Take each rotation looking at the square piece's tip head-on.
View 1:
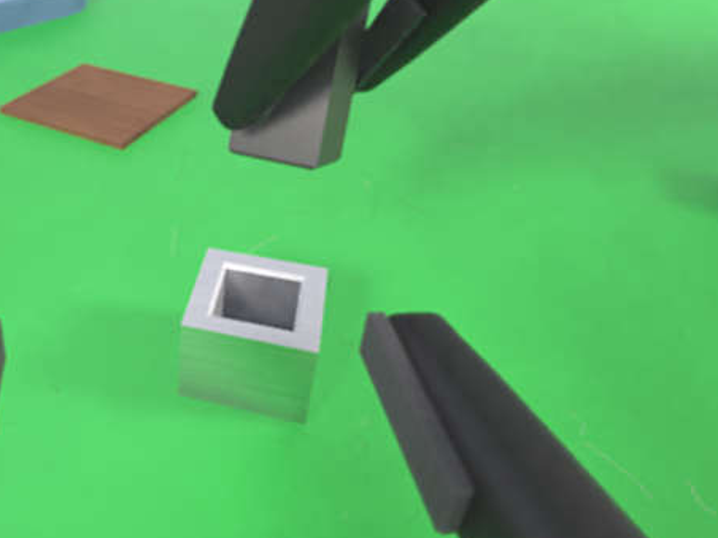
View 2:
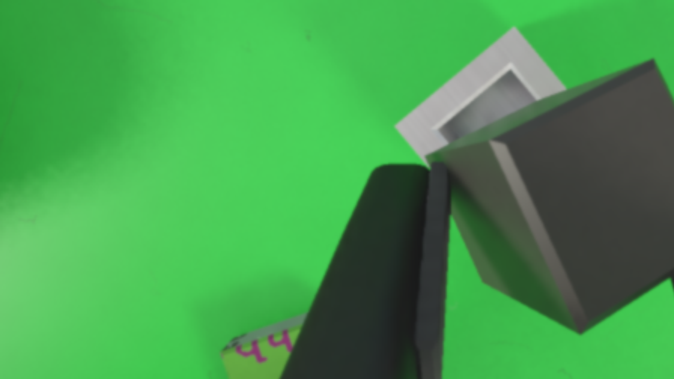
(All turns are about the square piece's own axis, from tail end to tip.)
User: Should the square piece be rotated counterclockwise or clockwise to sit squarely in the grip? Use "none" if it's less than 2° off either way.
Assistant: counterclockwise
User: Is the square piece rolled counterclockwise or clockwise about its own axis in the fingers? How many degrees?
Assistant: 25° clockwise
